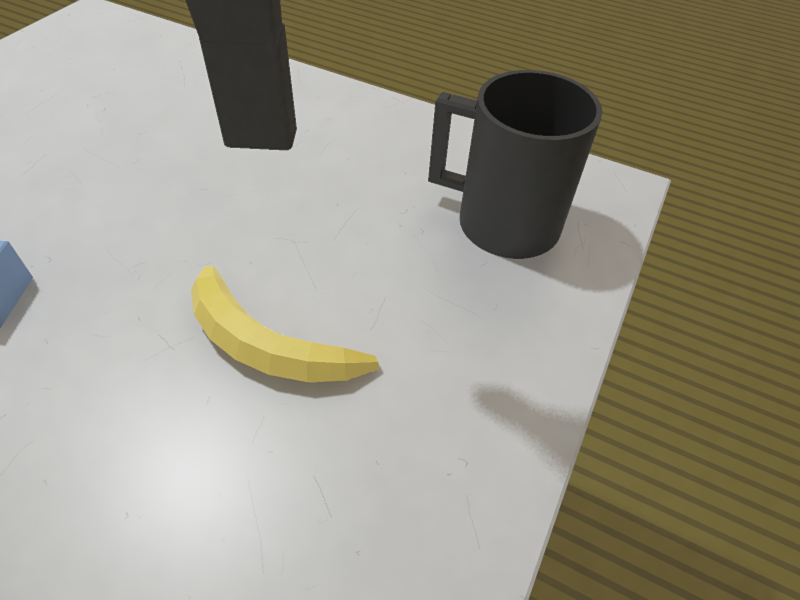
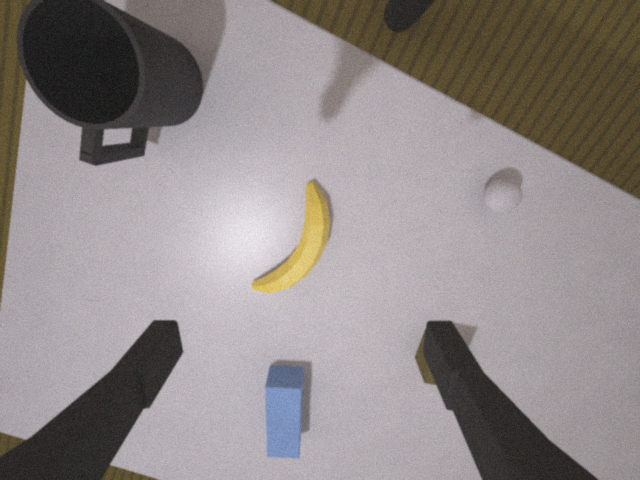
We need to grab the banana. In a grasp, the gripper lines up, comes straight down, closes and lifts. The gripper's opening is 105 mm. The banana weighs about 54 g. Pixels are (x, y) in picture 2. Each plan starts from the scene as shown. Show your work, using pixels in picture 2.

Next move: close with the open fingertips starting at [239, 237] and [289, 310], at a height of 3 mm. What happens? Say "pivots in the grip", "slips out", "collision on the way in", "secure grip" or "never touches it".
Way in: clear.
The fingers overlap it by 18 mm from their tips.
Width at the pads: 23 mm
Once gripped, the pads press on it about 5° from head-on.
Weight: about 54 g
Center of mass: [300, 251], 55 mm horizontally from the middle of where it's gripped
The pads can hold that.
Answer: secure grip

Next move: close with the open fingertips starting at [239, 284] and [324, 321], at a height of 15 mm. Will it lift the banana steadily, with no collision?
Way in: clear.
The fingers overlap it by 4 mm from their tips.
They meet a corner or a slope.
That's too steep for friction to hold.
Answer: No

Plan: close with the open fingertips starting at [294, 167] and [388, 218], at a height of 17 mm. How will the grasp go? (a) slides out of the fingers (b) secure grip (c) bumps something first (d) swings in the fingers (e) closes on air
Way in: clear.
Between the pads: nothing. They close 8 mm short of it.
Answer: e

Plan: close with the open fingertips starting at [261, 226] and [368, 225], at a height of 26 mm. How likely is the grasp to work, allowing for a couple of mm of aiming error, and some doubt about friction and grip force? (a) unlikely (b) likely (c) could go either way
Way in: clear.
Between the pads: nothing. They close 3 mm short of it.
Answer: a
